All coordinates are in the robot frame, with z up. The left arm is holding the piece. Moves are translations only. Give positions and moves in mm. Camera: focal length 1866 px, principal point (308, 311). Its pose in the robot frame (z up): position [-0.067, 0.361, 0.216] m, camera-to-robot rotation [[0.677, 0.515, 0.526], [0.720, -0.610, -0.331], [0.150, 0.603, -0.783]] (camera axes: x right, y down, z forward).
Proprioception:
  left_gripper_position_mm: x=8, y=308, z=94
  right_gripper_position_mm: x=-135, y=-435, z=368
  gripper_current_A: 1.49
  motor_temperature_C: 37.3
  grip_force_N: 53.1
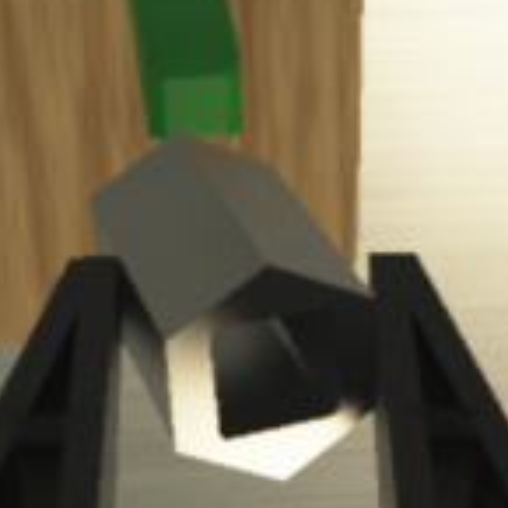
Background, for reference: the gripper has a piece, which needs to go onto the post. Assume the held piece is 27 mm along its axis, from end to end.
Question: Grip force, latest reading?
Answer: 53.1 N
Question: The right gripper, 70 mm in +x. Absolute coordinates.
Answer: x=-65, y=-435, z=368
